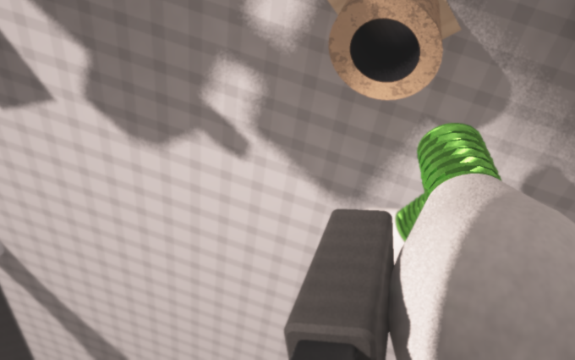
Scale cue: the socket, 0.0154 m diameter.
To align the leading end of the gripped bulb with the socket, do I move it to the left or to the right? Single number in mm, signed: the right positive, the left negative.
-14.5
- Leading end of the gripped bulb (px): (449, 147)
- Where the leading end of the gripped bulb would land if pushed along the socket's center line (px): (446, 108)
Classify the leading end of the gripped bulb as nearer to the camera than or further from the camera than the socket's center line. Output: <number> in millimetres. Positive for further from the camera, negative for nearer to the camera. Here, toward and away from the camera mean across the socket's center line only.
+14.0
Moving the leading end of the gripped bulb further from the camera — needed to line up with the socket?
No
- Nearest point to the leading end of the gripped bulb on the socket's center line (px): (377, 86)
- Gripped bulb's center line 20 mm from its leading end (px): (476, 233)
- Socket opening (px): (384, 52)
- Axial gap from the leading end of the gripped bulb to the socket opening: 14.0 mm
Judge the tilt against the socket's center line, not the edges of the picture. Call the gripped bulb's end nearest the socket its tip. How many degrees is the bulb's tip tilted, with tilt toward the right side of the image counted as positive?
-9.3°
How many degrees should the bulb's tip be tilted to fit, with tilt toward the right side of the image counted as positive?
9.3°
